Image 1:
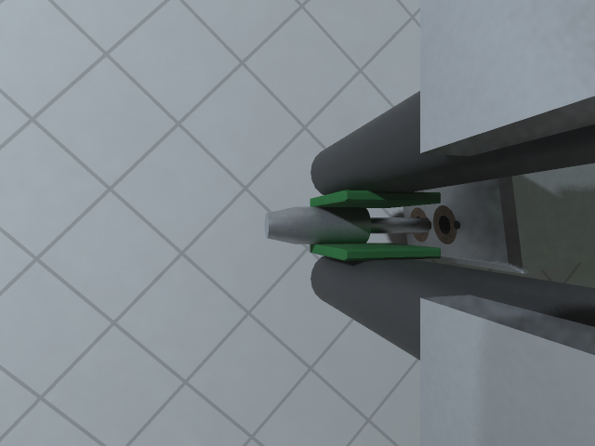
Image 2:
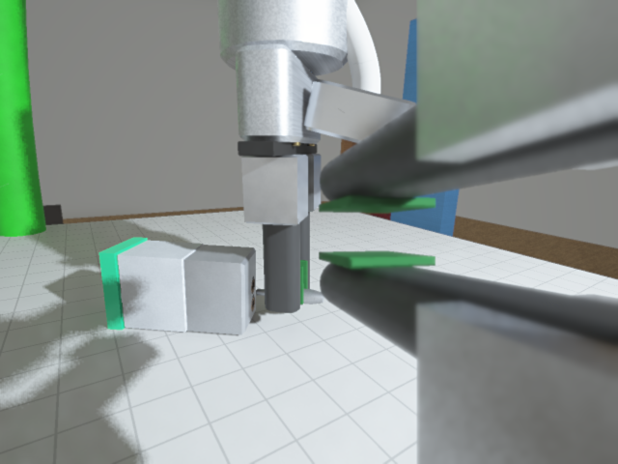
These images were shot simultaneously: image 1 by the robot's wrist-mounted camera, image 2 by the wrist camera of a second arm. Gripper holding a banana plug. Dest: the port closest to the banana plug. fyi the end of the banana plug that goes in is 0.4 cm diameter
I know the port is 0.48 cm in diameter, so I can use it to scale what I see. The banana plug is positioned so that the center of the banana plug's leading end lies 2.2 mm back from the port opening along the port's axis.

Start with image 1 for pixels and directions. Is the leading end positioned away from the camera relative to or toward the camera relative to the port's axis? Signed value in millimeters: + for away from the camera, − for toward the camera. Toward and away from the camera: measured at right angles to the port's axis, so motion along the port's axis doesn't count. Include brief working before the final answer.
Image 1: leading end at (428, 225), port at (444, 224)
Image 2: leading end at (256, 291), port at (253, 285)
Let g be the gap along the axis, d the offset away from image 1's camera, and s the offset downward in image 1
s ≈ -0.5 mm
In image 1 it looks 3.9 mm out along the axis: 0.84 g + 0.54 d = 3.9
In image 2 it looks 3.5 mm across the axis (down is positive): 0.88 d - 0.48 s = 3.5
Solving: g = 2.3 mm, d = 3.7 mm
Final answer: +3.7
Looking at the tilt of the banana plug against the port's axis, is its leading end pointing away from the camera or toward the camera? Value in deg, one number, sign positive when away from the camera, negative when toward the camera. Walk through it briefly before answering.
If it were straight, the banana plug would be seen about 59° from end-on
It's seen about 57° from end-on
Its back end leans 59 - 57 = 2° toward the camera, so its leading end points away from the camera
Final answer: +2
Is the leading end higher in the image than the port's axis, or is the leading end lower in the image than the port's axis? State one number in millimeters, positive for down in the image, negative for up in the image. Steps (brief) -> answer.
Leading end at (428, 225), port at (444, 224)
Gap along the axis ≈ 2.2 mm
Pushed straight in, it lands at (436, 224)
Its miss has a component of 1.9 px up in the image
Scale that way ≈ 3.96 px/mm
Offset = 1.9 / 3.96 = 0.5 mm
Final answer: -0.5
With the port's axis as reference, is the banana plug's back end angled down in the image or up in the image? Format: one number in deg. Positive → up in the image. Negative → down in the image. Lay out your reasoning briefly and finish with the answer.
Leading end at (428, 225)
30 mm back along its center line: (316, 225)
If it were straight, that would be at (316, 243)
The difference has a component of 17.4 px up in the image
At about 4.2 px/mm, that's 17.4 / 4.2 = 4.1 mm
Its back end leans asin(4.1 / 30) = 8° that way, so its leading end points down in the image
Final answer: +8
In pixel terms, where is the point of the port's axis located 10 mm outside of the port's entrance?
(408, 230)
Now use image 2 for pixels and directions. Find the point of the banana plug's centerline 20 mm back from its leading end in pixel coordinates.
(287, 294)
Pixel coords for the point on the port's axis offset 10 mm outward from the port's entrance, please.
(269, 286)
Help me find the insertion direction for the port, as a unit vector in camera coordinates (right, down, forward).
[-1.00, -0.06, 0.06]
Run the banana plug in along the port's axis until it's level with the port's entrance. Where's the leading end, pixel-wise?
(253, 291)
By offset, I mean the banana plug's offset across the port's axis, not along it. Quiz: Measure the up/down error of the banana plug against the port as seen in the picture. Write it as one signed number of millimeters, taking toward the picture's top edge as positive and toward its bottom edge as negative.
-3.5 mm
